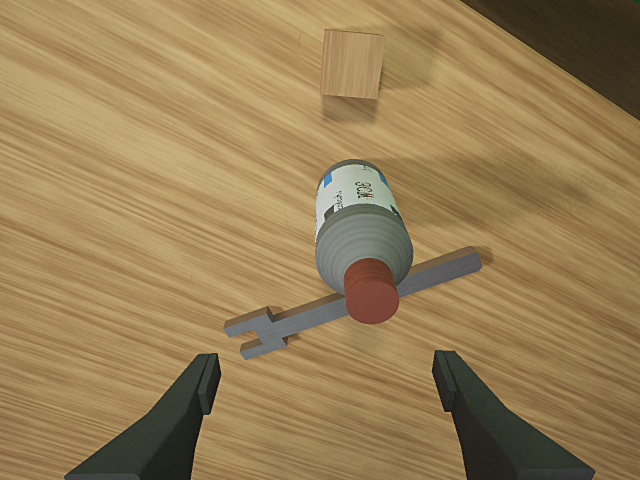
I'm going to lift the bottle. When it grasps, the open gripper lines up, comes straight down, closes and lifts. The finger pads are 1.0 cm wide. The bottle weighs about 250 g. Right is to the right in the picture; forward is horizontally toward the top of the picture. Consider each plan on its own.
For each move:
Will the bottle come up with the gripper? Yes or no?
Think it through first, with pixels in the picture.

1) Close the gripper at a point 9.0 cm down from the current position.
Open fingertips: (258, 233) and (390, 230)
Their height above the table: 13.7 cm
Way in: clear.
Between the pads: nothing. They close 1.6 cm to the side of it.
Answer: No

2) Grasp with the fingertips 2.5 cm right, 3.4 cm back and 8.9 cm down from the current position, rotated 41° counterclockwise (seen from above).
Open fingertips: (323, 319) and (419, 251)
Their height above the table: 13.8 cm
Way in: clear.
The fingers overlap it by 1.4 cm from their tips.
Width at the pads: 2.7 cm
Once gripped, the pads press on it head-on.
Weight: about 250 g
Center of mass: (358, 226), 0.1 cm horizontally from the middle of where it's gripped
The pads can hold that.
Answer: Yes

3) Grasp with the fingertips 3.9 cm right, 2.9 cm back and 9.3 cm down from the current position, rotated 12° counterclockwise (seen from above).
Open fingertips: (333, 287) and (455, 263)
Their height above the table: 13.5 cm
Way in: clear.
The fingers overlap it by 1.8 cm from their tips.
Width at the pads: 2.9 cm
Once gripped, the pads press on it head-on.
Weight: about 250 g
Center of mass: (358, 226), 0.3 cm horizontally from the middle of where it's gripped
The pads can hold that.
Answer: Yes
